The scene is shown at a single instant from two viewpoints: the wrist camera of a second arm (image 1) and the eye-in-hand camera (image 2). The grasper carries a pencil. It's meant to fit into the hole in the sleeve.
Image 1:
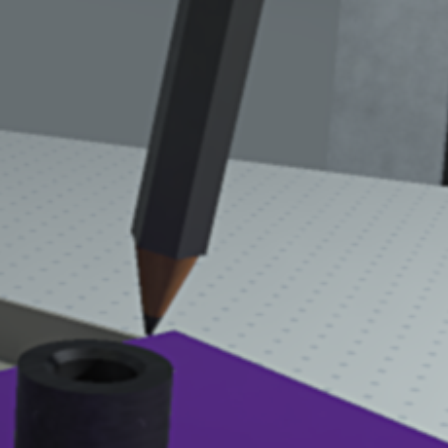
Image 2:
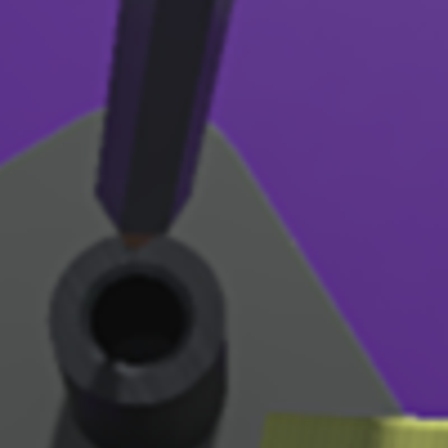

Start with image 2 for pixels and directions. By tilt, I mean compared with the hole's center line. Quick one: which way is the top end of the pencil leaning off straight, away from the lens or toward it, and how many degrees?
Away from the lens, 6°

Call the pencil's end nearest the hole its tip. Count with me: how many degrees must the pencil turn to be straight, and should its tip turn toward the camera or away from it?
6 degrees, away from the camera.

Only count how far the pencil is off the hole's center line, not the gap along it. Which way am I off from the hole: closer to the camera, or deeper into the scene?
Deeper into the scene.

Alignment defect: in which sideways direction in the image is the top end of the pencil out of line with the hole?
Right

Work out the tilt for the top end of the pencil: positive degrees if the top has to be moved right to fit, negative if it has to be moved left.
-8°
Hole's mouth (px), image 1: [95, 365]
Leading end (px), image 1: [148, 334]
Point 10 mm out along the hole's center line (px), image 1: [100, 271]
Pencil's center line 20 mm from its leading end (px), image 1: [188, 151]
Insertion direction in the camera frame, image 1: [-0.06, 0.98, 0.21]
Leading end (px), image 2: [133, 248]
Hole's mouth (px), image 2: [136, 317]
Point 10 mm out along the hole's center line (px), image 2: [131, 282]
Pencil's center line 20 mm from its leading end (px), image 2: [152, 138]
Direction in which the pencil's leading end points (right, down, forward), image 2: [0.00, 0.25, 0.97]
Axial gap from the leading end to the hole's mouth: 3 mm
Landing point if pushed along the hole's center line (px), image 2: [134, 260]
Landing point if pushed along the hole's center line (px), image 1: [146, 364]
